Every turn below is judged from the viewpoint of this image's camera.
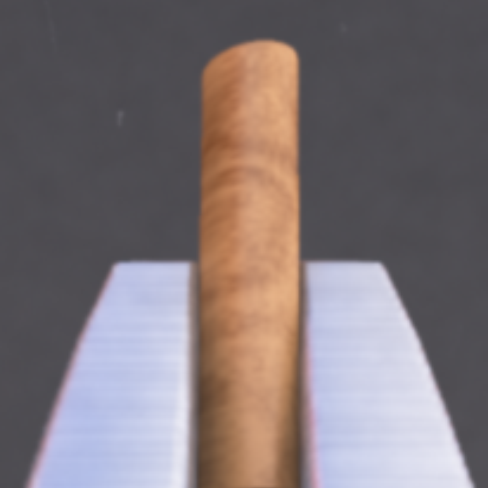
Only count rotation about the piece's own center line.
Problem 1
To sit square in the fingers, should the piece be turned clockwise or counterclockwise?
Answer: Counterclockwise
